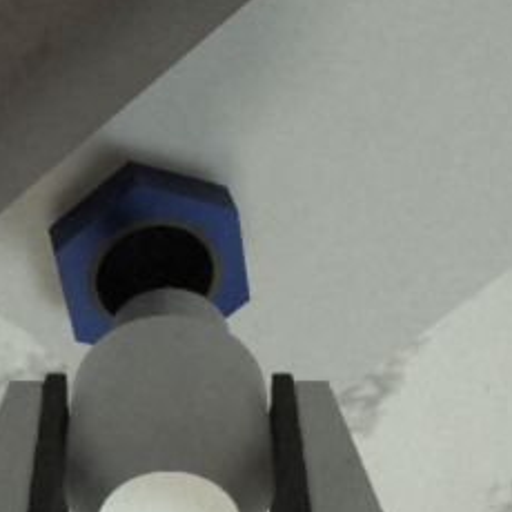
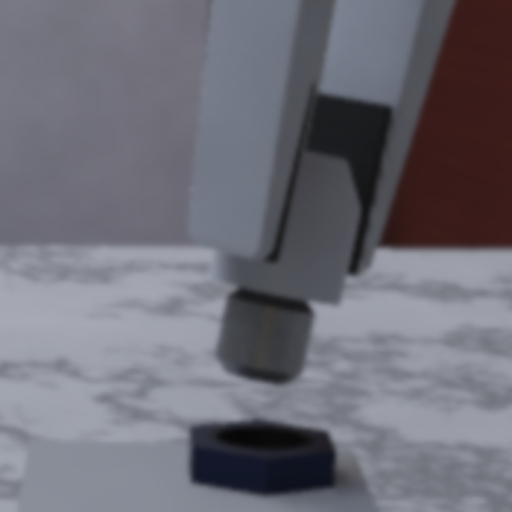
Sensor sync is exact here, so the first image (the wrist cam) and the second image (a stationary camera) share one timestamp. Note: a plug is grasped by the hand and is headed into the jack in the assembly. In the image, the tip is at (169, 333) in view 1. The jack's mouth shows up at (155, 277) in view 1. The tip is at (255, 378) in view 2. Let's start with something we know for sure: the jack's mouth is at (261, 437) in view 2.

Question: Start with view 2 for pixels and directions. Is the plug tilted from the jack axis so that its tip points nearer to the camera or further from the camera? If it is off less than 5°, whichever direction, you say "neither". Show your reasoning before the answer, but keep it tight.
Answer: If it were straight, the plug would be seen about 78° from end-on
It's seen about 85° from end-on
Its rear end leans 85 - 78 = 7° further from the camera, so its tip points nearer to the camera
Answer: nearer

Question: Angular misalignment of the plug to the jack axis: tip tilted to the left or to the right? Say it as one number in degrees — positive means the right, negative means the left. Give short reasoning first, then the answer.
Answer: Tip at (255, 378)
30 mm back along its center line: (295, 190)
If it were straight, that would be at (265, 188)
The difference has a component of 29.9 px to the right
At about 6.44 px/mm, that's 29.9 / 6.44 = 4.6 mm
Its rear end leans asin(4.6 / 30) = 9° that way, so its tip points to the left
Answer: -9

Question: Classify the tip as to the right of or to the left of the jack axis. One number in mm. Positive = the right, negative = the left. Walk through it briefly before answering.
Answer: Tip at (255, 378), jack at (261, 437)
Gap along the axis ≈ 9.4 mm
Pushed straight in, it lands at (252, 435)
Its miss has a component of 9.0 px to the left
Scale that way ≈ 6.29 px/mm
Offset = 9.0 / 6.29 = 1.4 mm
Answer: -1.4

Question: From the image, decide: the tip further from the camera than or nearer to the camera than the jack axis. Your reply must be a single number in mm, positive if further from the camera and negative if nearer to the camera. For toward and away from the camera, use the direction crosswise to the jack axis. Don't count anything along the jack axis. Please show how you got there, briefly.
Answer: View 2: tip at (255, 378), jack at (261, 437)
View 1: tip at (169, 333), jack at (155, 277)
Let g be the gap along the axis, d the offset away from view 2's camera, and s the offset to the right in view 2
s ≈ -1.4 mm
In view 2 it looks 9.4 mm out along the axis: 0.97 g + 0.24 d = 9.4
In view 1 it looks -0.5 mm across the axis (right is positive): -0.95 d - 0.32 s = -0.5
Solving: g = 9.4 mm, d = 1.0 mm
Answer: 1.0
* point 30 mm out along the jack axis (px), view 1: (206, 428)
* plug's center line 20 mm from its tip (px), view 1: (169, 431)
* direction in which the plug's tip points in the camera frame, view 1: [0.00, -0.58, 0.81]
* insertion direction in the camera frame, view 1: [-0.19, -0.62, 0.76]
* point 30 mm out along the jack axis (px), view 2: (271, 250)
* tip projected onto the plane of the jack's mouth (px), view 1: (154, 290)

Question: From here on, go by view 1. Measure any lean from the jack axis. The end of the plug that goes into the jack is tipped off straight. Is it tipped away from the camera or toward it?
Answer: away

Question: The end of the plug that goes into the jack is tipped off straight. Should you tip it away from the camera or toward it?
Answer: toward
